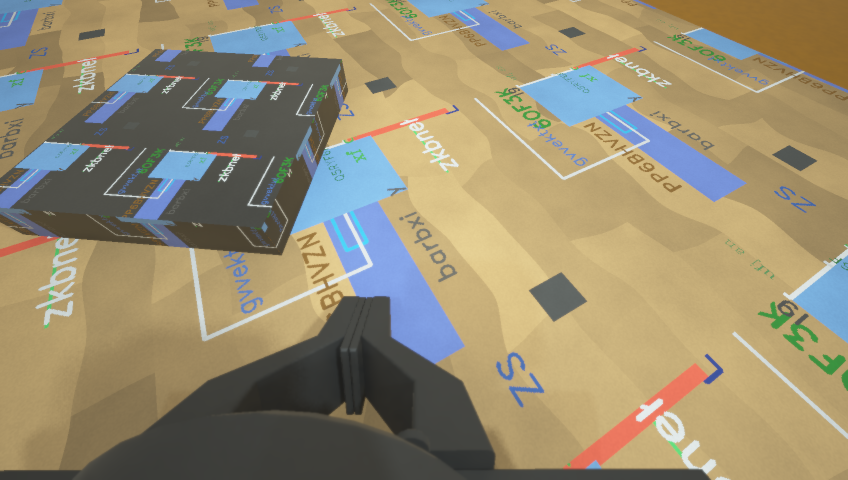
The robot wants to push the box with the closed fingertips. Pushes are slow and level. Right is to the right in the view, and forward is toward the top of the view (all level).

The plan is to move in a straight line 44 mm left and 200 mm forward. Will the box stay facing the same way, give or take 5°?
No.

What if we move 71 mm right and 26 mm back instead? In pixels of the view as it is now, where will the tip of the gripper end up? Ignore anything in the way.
(594, 409)

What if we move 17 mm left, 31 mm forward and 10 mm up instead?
(328, 234)

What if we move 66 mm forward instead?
(382, 184)

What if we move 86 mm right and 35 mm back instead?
(657, 445)

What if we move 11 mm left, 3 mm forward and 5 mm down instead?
(341, 320)

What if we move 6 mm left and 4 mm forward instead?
(352, 314)
